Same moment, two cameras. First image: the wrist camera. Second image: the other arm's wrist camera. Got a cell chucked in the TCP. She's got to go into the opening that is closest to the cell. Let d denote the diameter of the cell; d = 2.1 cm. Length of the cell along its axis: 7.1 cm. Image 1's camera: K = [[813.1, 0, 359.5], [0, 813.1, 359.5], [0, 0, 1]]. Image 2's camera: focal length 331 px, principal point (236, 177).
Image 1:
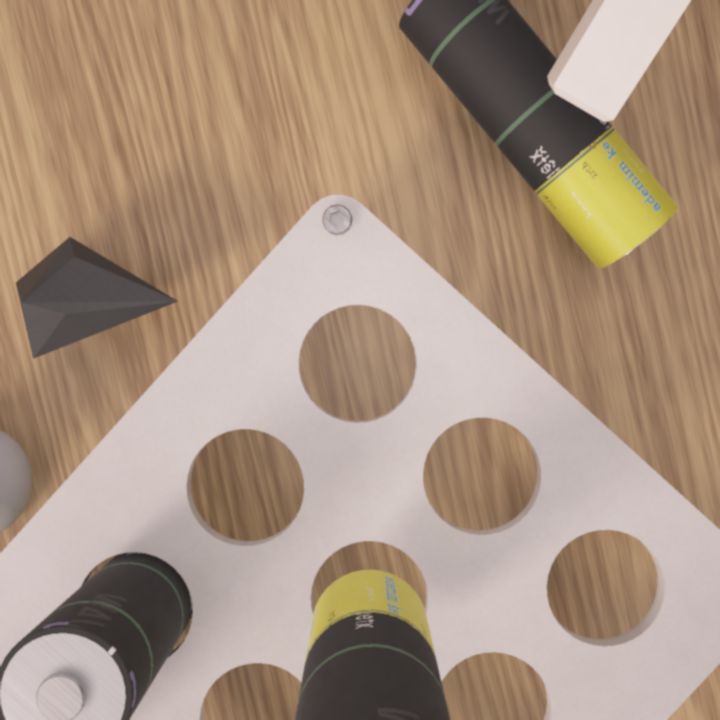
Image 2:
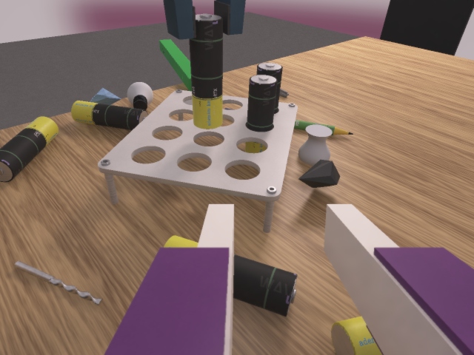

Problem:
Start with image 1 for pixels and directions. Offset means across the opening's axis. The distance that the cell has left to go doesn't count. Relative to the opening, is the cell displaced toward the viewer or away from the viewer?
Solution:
Away from the viewer
